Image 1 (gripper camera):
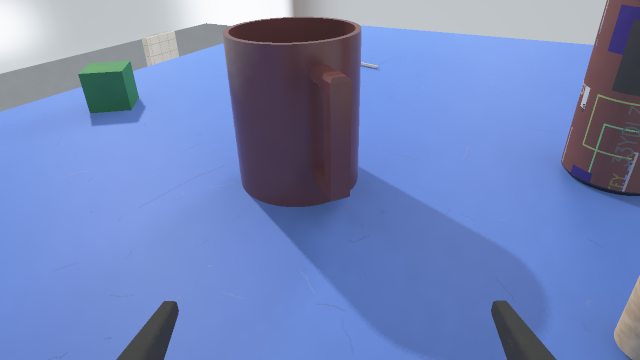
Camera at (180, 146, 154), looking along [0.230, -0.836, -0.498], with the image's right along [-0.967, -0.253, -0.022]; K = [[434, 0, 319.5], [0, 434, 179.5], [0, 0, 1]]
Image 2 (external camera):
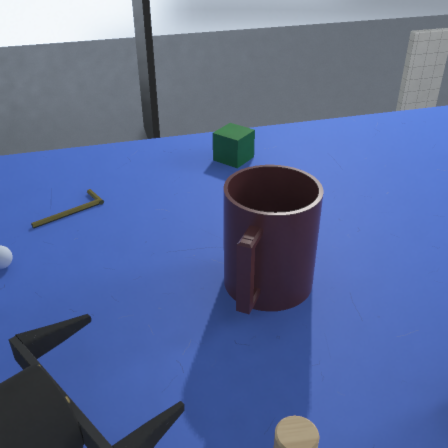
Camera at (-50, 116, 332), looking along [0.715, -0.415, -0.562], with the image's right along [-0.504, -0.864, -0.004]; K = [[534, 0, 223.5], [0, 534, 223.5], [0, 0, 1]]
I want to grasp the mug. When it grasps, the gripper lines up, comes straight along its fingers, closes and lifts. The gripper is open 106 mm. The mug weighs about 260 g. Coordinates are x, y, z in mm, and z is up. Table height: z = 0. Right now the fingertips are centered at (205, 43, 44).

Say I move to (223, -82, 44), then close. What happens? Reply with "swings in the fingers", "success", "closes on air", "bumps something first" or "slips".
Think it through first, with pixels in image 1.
Open fingertips: (260, 147) and (441, 145)
Their height above the table: 44 mm
Way in: clear.
The fingers overlap it by 21 mm from their tips.
Width at the pads: 14 mm
Once gripped, the pads press on it about 15° from head-on.
Weight: about 260 g
Center of mass: (300, 121)
The pads can hold that.
Answer: success
